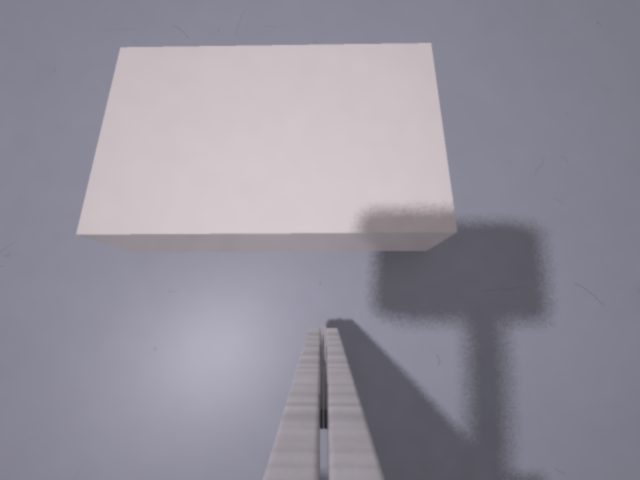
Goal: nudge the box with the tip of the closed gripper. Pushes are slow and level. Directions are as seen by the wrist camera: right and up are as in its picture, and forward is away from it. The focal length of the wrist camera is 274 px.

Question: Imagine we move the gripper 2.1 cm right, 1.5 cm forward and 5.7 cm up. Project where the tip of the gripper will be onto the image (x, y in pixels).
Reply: (370, 195)

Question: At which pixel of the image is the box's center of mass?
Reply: (276, 151)

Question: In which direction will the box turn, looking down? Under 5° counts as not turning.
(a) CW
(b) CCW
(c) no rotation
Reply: b

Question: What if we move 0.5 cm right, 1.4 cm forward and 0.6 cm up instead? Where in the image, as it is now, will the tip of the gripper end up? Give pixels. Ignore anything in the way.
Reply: (334, 310)

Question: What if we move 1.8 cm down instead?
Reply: (323, 381)
